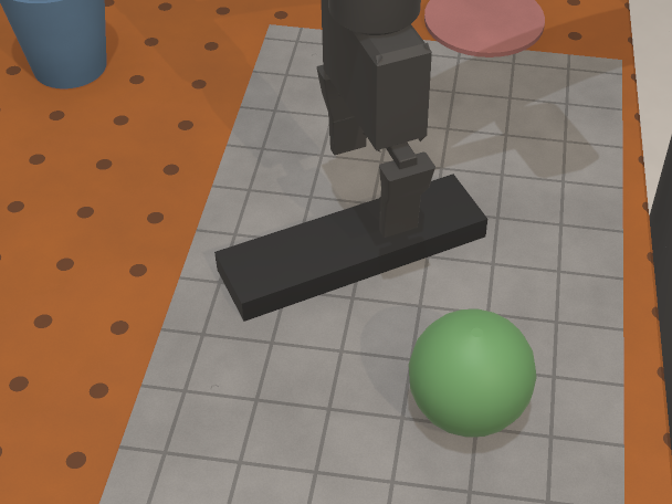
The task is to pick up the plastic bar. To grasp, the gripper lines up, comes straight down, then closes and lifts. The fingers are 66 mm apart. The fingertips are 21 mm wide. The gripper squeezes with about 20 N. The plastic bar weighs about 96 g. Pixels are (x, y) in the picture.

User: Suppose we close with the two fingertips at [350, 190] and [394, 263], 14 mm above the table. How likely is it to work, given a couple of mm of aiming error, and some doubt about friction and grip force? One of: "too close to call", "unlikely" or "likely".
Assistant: too close to call
